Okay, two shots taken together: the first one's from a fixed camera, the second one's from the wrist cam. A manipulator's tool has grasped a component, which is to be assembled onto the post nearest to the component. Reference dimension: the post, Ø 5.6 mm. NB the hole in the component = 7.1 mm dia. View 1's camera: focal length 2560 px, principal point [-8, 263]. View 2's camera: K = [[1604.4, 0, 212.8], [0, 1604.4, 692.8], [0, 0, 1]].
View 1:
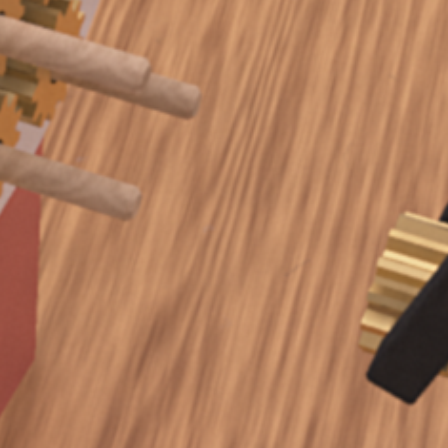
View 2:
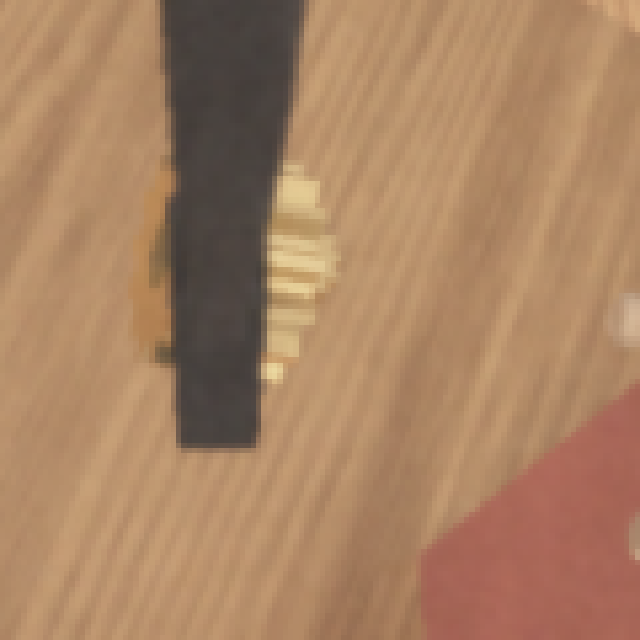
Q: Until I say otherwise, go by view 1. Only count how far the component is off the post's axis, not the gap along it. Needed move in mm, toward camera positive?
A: 1.3 mm
